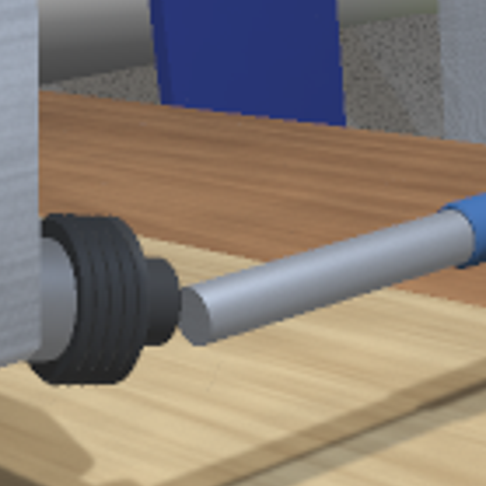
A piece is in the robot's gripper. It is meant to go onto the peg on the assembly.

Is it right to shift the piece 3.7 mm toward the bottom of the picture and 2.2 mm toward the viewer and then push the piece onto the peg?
Not yet. Swing the piece's back end 15 deg toward the bottom of the picture, pivoting on its leading end. Then make that move, and slide it straight on.
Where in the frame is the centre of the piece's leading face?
(160, 301)
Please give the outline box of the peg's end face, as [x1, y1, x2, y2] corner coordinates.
[173, 286, 211, 346]
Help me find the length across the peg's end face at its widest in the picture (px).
62
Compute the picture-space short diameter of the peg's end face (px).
34
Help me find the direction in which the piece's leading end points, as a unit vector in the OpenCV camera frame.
[0.81, -0.03, 0.59]
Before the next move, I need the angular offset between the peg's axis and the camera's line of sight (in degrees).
57
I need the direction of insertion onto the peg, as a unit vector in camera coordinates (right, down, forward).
[0.74, -0.29, 0.61]
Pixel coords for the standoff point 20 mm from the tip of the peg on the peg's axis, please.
(86, 349)
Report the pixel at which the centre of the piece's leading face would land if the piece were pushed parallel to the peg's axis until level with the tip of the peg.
(177, 296)
